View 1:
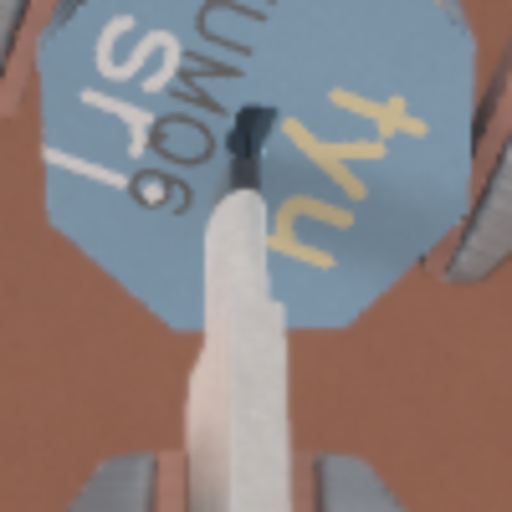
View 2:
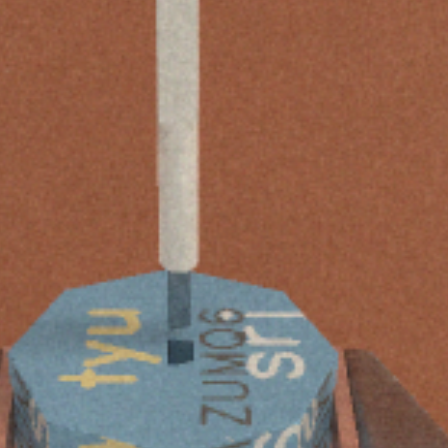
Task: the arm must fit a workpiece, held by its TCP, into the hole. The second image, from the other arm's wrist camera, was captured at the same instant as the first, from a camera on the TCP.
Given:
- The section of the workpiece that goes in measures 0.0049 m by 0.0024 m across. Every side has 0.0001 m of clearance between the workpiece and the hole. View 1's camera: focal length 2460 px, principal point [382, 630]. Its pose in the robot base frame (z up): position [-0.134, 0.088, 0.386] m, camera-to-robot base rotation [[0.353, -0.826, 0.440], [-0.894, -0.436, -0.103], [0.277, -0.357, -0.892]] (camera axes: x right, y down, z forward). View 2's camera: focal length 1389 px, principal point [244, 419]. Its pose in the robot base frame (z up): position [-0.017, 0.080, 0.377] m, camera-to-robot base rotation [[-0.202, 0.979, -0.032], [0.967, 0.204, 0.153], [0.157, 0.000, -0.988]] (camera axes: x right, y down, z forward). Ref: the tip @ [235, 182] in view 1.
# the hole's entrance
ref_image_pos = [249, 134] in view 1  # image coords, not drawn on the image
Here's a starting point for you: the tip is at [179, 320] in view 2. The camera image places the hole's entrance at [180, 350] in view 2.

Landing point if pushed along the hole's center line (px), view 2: [179, 333]
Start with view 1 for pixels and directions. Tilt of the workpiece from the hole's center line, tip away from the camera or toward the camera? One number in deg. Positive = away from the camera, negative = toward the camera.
-7
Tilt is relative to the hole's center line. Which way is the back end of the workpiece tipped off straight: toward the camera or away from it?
The back end is tipped away from the camera.
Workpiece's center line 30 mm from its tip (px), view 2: [176, 31]
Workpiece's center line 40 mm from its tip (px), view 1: [236, 500]
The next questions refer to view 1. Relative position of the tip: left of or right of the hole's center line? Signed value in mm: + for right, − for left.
-1
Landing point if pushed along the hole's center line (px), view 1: [234, 173]
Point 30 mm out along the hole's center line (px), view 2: [181, 76]
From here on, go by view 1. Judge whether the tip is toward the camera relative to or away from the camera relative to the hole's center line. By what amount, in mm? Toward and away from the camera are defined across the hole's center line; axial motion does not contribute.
Away, 3 mm
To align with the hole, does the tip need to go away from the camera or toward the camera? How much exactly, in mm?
Toward, 3 mm
